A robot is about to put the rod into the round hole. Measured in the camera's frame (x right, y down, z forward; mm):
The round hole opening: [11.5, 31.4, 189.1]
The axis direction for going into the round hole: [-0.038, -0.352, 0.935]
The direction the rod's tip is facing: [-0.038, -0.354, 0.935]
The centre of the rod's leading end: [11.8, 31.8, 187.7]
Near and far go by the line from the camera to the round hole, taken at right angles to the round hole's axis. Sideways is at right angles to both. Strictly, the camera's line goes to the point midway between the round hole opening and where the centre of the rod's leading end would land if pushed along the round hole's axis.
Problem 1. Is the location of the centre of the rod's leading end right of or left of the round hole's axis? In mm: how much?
0 mm
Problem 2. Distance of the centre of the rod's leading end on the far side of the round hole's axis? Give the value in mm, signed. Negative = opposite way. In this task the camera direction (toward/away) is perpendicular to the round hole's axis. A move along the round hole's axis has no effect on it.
0
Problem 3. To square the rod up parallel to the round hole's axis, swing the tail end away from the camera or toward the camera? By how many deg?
0°
